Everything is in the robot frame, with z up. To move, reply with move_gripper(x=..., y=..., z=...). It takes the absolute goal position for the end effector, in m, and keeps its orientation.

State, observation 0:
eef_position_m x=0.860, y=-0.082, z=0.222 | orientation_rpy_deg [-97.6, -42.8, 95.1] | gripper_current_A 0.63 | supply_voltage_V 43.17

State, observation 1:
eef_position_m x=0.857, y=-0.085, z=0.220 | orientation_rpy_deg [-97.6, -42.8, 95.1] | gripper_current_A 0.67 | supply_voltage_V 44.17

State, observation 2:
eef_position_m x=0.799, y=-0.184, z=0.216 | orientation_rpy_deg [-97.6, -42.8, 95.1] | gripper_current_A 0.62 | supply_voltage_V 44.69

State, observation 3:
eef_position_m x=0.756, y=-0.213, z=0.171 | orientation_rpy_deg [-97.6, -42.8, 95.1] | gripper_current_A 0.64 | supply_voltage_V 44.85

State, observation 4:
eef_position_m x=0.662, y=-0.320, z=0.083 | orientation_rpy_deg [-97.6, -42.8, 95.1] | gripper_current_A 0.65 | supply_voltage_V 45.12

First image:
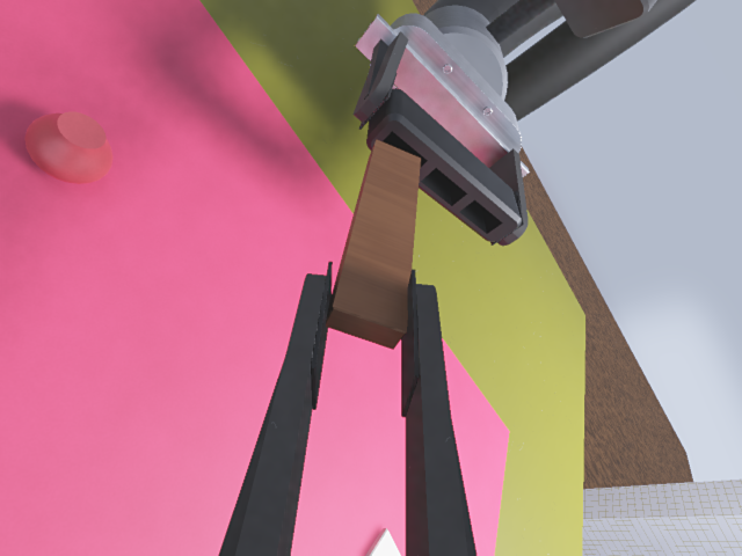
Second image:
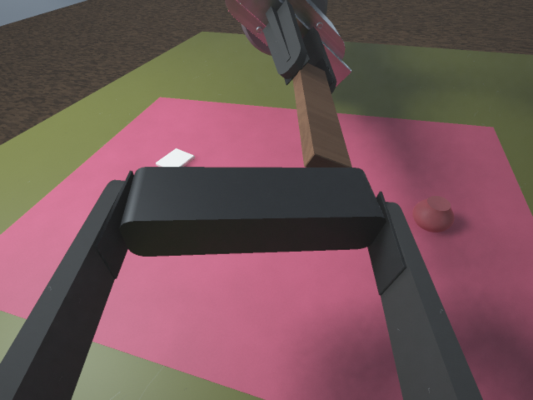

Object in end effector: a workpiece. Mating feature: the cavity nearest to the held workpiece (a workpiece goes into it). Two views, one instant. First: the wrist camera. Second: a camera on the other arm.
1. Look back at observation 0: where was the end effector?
x=0.860, y=-0.082, z=0.222
